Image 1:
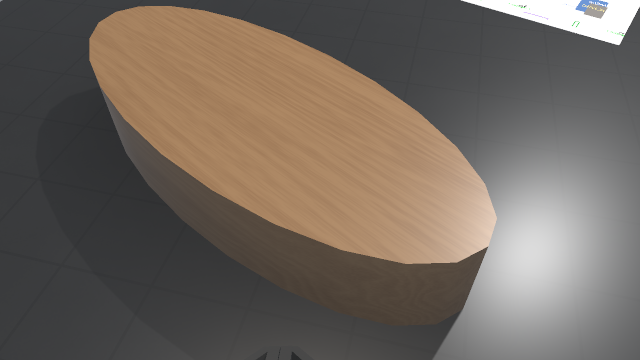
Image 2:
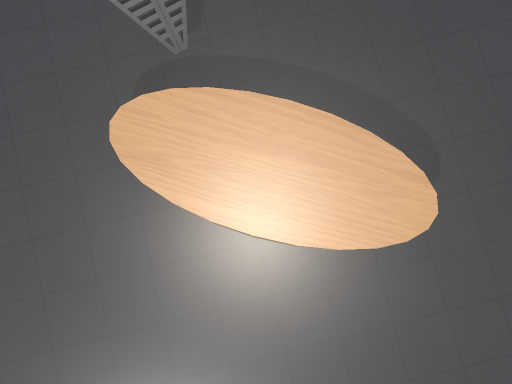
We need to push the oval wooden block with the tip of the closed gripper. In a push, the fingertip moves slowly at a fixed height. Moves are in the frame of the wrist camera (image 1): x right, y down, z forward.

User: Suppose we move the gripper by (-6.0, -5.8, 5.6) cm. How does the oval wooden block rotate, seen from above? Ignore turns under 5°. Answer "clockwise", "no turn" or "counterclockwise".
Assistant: no turn
